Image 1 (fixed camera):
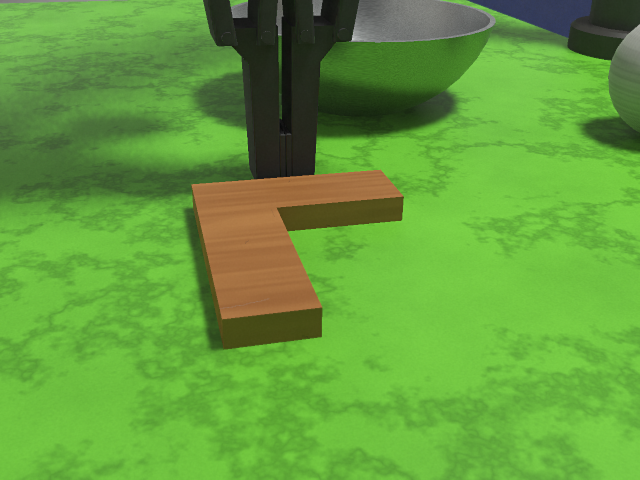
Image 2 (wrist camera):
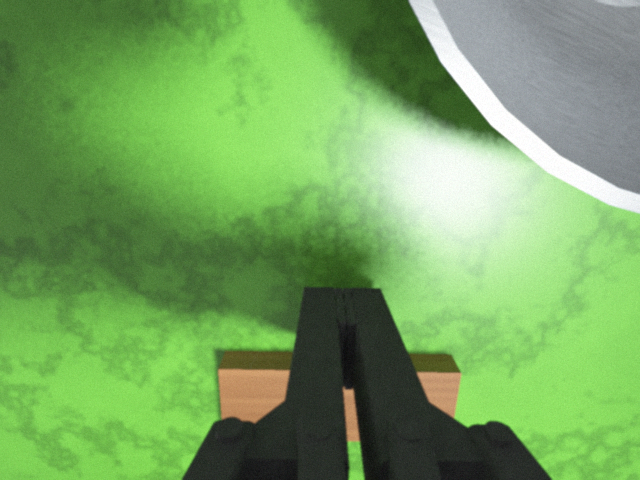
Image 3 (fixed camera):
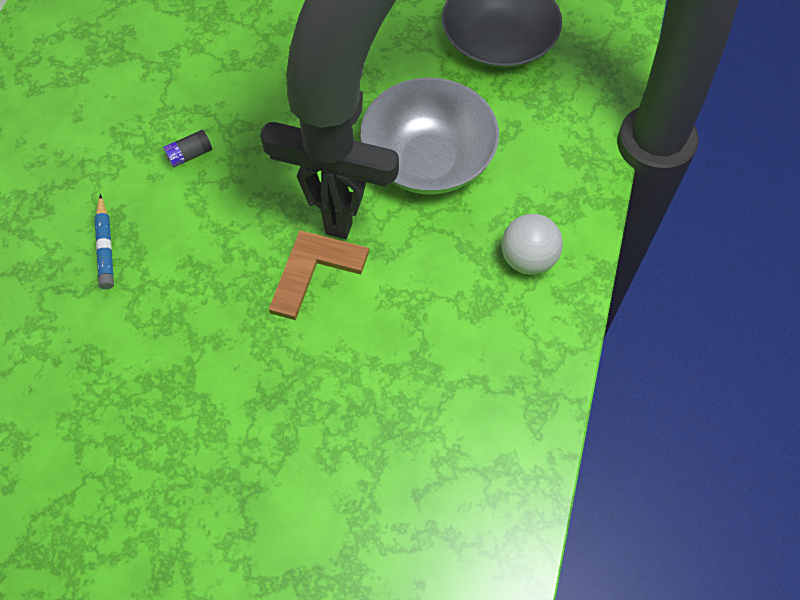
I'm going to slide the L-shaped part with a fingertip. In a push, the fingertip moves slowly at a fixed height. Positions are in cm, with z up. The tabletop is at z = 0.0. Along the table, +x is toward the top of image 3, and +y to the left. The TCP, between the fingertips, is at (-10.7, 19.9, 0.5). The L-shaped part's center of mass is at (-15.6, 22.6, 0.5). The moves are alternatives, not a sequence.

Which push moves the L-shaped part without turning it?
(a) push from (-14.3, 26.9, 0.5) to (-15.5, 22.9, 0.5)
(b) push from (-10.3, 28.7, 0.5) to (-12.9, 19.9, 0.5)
(a)

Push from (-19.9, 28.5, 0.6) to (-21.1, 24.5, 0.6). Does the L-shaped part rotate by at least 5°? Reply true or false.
true

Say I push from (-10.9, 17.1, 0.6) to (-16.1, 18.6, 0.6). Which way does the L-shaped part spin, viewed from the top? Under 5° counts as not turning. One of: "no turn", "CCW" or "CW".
CW

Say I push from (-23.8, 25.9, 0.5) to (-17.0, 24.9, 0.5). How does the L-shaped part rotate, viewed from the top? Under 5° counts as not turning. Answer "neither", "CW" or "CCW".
CW

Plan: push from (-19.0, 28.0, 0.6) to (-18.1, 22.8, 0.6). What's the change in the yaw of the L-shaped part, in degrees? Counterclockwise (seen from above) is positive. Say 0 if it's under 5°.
33

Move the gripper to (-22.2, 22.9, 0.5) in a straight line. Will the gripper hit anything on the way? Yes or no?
Yes
